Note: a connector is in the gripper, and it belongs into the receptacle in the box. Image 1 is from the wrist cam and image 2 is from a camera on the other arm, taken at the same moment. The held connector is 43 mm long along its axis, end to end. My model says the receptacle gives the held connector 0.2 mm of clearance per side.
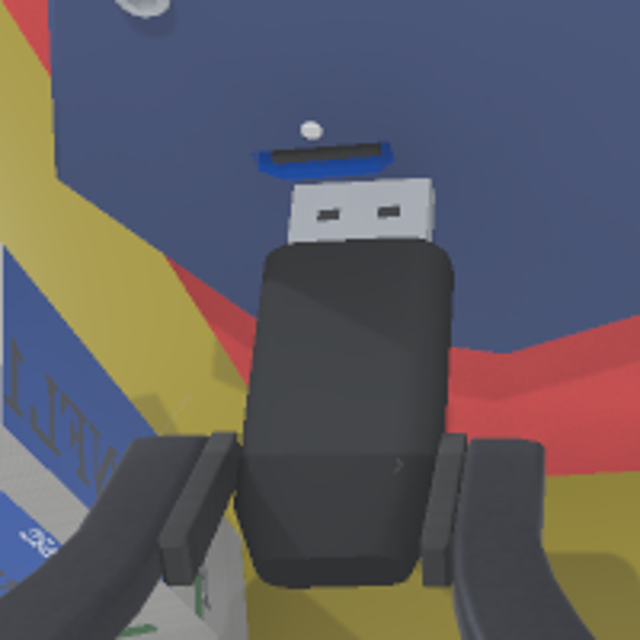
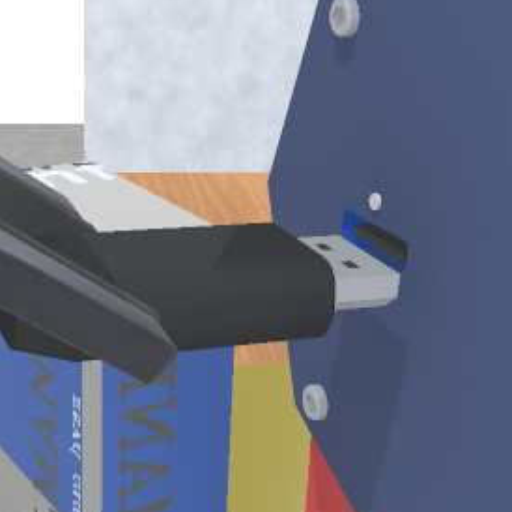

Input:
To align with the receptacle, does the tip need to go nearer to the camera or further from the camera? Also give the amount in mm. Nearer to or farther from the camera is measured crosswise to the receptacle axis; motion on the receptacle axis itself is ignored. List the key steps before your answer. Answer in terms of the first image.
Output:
The first image: tip at (367, 193), receptacle at (325, 162)
The second image: tip at (367, 272), receptacle at (372, 244)
Let g be the gap along the axis, d the offset away from the first image's camera, and s the offset to the right in the first image
s ≈ 4.4 mm
In the first image it looks 2.7 mm out along the axis: 0.79 g + 0.61 d - 0.01 s = 2.7
In the second image it looks 3.1 mm across the axis (down is positive): 0.79 d + 0.61 s = 3.1
Solving: g = 3.1 mm, d = 0.5 mm
=> Nearer, 0.5 mm
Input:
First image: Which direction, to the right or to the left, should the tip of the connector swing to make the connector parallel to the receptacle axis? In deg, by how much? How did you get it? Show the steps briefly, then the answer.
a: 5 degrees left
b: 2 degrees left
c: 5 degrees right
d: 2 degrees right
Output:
Tip at (367, 193)
30 mm back along its center line: (343, 448)
If it were straight, that would be at (355, 453)
The difference has a component of 11.6 px to the left
At about 10.82 px/mm, that's 11.6 / 10.82 = 1.1 mm
Its back end leans asin(1.1 / 30) = 2° that way, so its tip points to the right
=> b
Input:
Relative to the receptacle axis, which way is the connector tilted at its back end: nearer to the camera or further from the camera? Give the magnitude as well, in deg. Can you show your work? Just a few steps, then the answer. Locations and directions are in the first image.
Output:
If it were straight, the connector would be seen about 53° from end-on
It's seen about 52° from end-on
Its back end leans 53 - 52 = 1° nearer to the camera, so its tip points further from the camera
=> Nearer, 1 degree
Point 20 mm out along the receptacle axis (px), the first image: (314, 328)
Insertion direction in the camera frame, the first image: [-0.03, -0.91, 0.41]
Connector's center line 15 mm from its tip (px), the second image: (249, 281)
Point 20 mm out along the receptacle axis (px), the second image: (219, 262)
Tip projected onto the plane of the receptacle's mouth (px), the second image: (390, 269)
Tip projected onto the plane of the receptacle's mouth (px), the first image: (368, 169)
